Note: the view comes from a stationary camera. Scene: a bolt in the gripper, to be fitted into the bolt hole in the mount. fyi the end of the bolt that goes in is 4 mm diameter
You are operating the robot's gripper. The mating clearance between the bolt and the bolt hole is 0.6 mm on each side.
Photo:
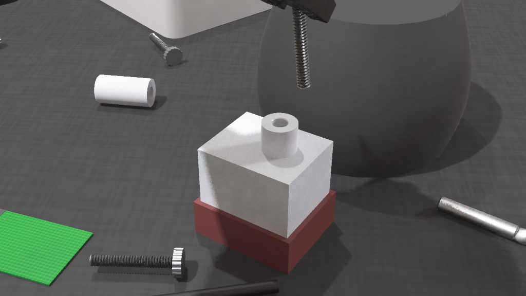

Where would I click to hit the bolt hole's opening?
(279, 122)

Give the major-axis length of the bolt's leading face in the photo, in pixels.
13 px

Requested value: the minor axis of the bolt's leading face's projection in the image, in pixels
5 px

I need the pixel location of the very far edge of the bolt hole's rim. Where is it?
(280, 118)

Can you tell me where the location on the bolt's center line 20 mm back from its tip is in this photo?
(299, 21)

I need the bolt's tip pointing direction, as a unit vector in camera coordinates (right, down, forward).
[0.09, 0.87, 0.49]

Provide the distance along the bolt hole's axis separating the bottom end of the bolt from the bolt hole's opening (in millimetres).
13.9 mm

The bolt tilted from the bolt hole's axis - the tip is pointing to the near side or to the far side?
near side

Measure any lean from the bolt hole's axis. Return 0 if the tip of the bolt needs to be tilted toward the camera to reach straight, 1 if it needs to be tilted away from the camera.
1

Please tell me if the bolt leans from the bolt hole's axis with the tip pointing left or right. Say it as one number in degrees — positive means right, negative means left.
6

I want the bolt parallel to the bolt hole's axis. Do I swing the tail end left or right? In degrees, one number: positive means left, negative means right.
-6
